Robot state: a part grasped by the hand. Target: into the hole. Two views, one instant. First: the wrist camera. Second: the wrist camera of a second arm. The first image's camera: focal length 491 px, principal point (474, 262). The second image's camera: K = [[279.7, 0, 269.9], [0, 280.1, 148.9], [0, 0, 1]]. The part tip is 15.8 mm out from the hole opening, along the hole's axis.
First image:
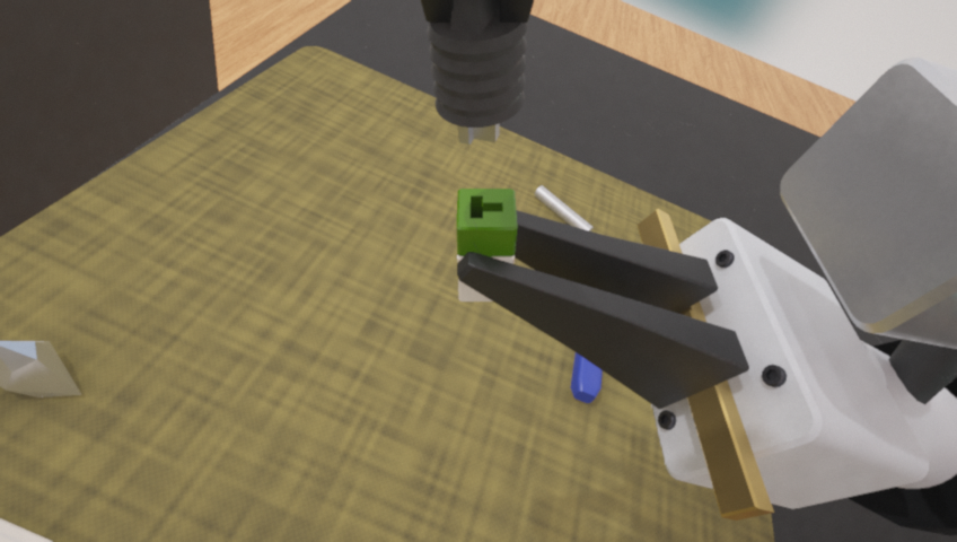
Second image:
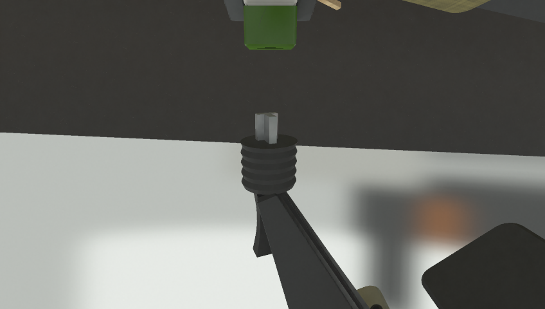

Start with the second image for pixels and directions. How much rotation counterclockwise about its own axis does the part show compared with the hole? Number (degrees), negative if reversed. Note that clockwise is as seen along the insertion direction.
-20
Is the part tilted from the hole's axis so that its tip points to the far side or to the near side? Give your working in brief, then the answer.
If it were straight, the part would be seen about 99° from end-on
It's seen about 101° from end-on
Its tail end leans 101 - 99 = 2° to the far side, so its tip points to the near side
Final answer: Near side
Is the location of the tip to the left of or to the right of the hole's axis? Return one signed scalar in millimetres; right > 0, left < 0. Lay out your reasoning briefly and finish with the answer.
Tip at (269, 114), hole at (270, 47)
Gap along the axis ≈ 15.8 mm
Pushed straight in, it lands at (269, 48)
Its miss has a component of 1.0 px left
Scale that way ≈ 4.24 px/mm
Offset = 1.0 / 4.24 = 0.2 mm
Final answer: -0.2
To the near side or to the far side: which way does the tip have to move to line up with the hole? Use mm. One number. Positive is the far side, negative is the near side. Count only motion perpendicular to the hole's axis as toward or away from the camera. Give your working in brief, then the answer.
The second image: tip at (269, 114), hole at (270, 47)
The first image: tip at (481, 136), hole at (486, 207)
Let g be the gap along the axis, d the offset away from the second image's camera, and s the offset to the right in the second image
s ≈ -0.2 mm
In the second image it looks 15.8 mm out along the axis: 1.0 g + 0.08 d = 15.8
In the first image it looks -1.3 mm across the axis (right is positive): -1.0 d + 0.03 s = -1.3
Solving: g = 15.7 mm, d = 1.3 mm
Final answer: -1.3
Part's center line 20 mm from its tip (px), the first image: (476, 11)
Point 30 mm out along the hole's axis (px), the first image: (491, 54)
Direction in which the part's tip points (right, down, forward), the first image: [0.04, 0.64, 0.76]
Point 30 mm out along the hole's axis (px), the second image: (270, 169)
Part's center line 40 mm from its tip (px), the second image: (268, 247)
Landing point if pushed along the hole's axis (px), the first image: (479, 206)
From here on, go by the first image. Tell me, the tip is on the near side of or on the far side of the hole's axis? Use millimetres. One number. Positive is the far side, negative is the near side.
0.2
